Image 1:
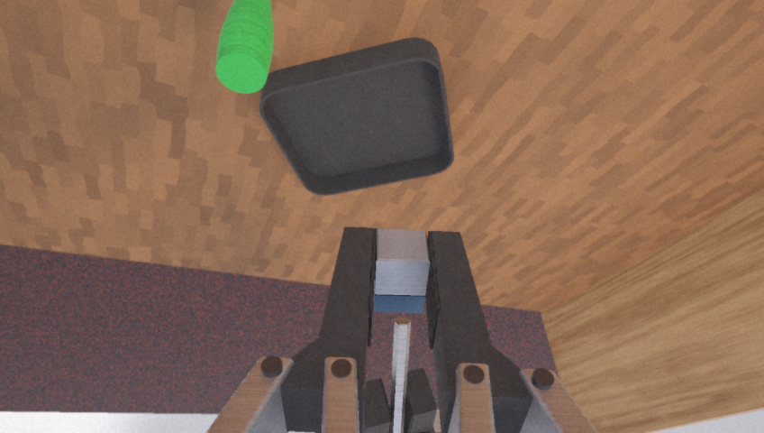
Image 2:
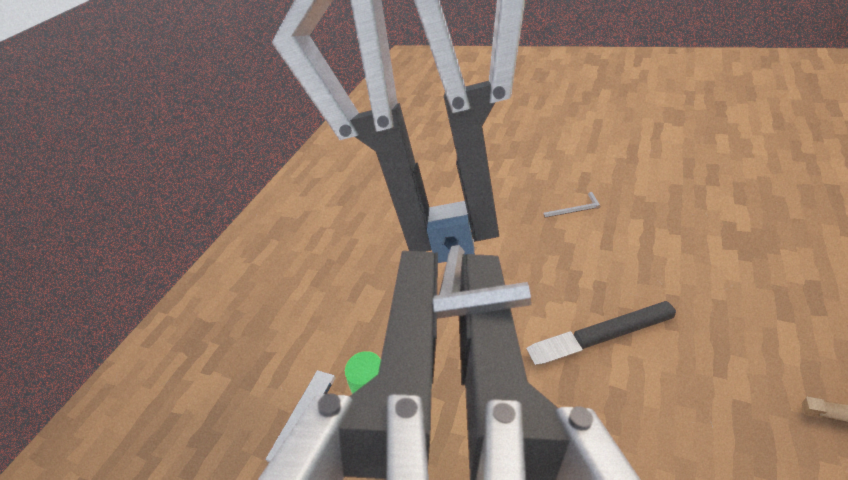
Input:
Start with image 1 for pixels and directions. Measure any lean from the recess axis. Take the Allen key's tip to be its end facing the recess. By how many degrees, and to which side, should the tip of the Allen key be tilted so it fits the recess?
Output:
2° to the right

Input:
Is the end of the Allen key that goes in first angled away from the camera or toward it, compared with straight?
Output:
away

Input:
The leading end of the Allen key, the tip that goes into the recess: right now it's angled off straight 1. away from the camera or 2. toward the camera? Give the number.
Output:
1

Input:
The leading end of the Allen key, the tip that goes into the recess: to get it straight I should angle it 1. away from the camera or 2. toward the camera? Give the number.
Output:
2

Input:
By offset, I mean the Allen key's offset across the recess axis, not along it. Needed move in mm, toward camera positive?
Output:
-1.5 mm

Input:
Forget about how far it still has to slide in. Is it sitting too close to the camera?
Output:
Yes

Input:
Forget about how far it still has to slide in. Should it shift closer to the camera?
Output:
No

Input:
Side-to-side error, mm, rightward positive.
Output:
2.7 mm

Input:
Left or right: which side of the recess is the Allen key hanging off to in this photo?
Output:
right
